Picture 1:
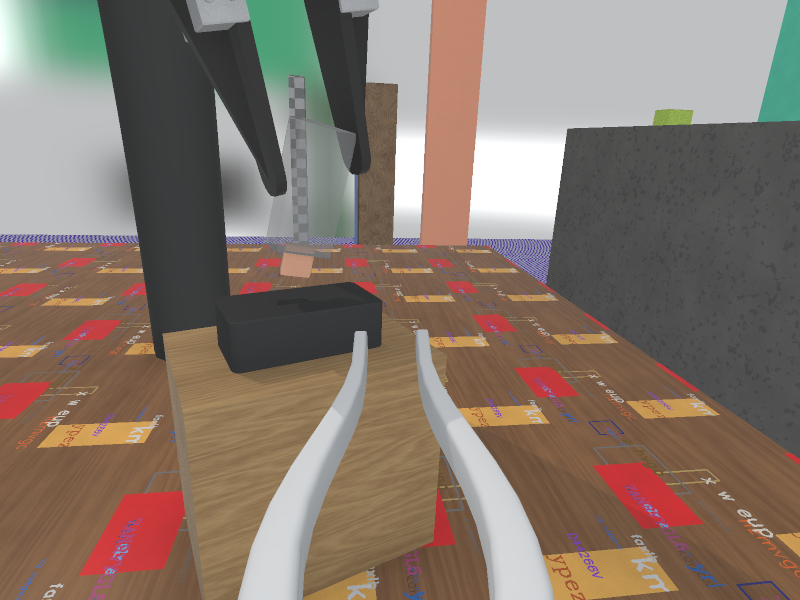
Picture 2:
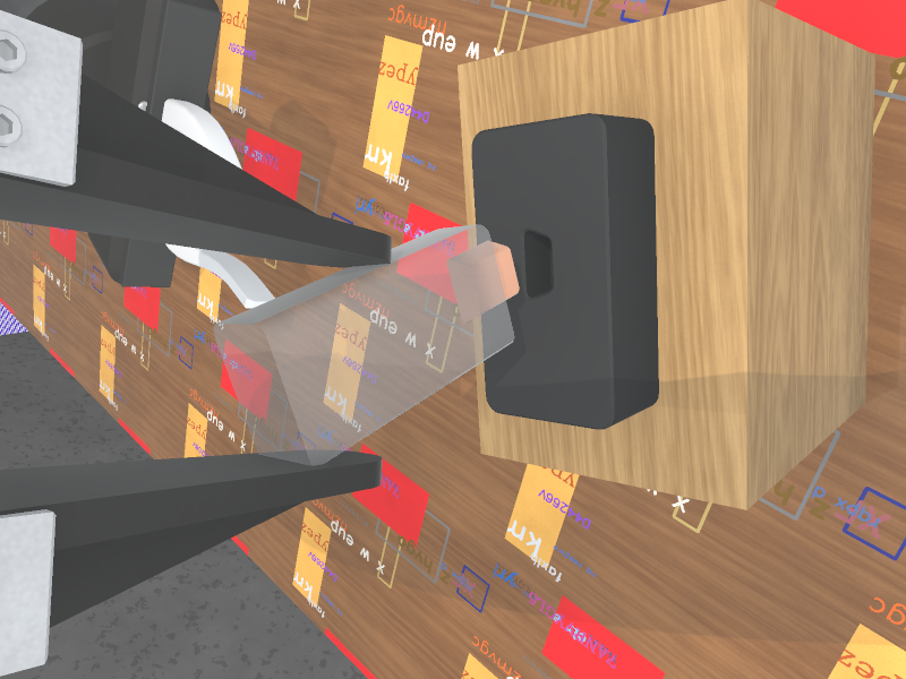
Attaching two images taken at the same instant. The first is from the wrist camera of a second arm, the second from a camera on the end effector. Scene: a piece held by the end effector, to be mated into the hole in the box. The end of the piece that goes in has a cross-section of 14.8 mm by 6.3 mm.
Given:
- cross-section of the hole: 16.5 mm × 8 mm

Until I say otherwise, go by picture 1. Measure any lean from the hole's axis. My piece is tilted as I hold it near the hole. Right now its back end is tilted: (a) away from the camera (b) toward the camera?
a
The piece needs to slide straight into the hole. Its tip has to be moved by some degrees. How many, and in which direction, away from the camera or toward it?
2.3 degrees, away from the camera.
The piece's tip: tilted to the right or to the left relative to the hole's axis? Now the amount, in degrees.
left, 12.9°
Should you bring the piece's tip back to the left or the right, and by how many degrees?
The right, 12.9°
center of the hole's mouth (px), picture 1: (293, 300)
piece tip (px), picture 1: (293, 274)
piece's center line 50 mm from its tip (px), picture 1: (314, 168)
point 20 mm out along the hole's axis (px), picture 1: (292, 259)
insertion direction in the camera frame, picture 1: [-0.04, 0.95, 0.31]
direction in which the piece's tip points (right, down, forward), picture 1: [-0.24, 0.94, 0.22]
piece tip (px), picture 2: (504, 269)
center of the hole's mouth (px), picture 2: (537, 264)
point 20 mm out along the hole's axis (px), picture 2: (485, 272)
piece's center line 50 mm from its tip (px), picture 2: (343, 355)
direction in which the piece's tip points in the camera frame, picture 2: [0.65, -0.38, 0.66]
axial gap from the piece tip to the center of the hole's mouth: 12.8 mm
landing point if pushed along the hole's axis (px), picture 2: (536, 264)
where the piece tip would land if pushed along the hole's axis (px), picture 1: (293, 300)
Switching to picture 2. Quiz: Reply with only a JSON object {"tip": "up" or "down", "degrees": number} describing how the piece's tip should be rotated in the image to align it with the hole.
{"tip": "down", "degrees": 12.7}
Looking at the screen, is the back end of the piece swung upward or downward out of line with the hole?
downward
